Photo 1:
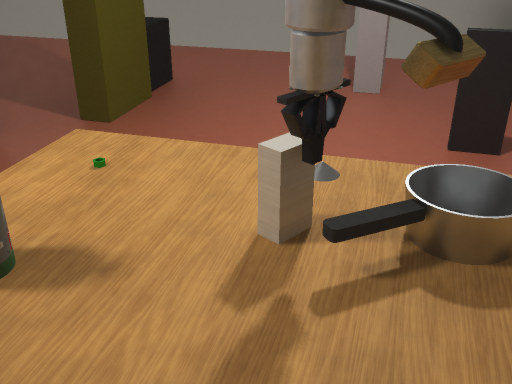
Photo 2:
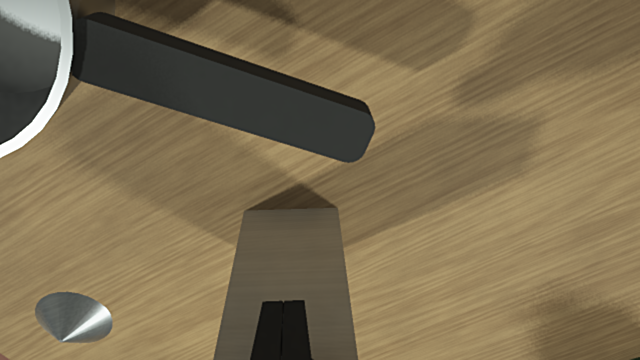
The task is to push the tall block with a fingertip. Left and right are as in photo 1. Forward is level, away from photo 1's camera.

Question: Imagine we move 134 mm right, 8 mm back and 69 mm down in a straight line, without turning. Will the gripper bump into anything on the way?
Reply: Yes
